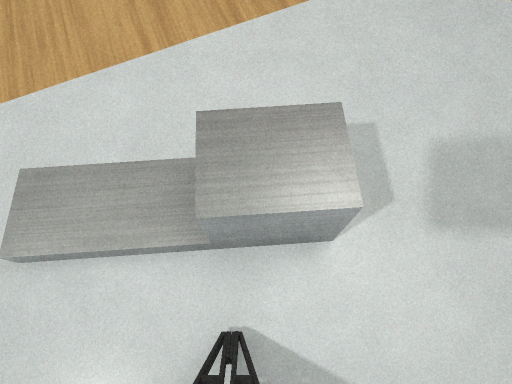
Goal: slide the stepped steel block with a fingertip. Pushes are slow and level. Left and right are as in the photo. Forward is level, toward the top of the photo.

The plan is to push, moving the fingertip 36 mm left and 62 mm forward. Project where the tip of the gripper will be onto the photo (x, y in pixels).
(165, 204)

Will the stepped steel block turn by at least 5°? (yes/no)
yes
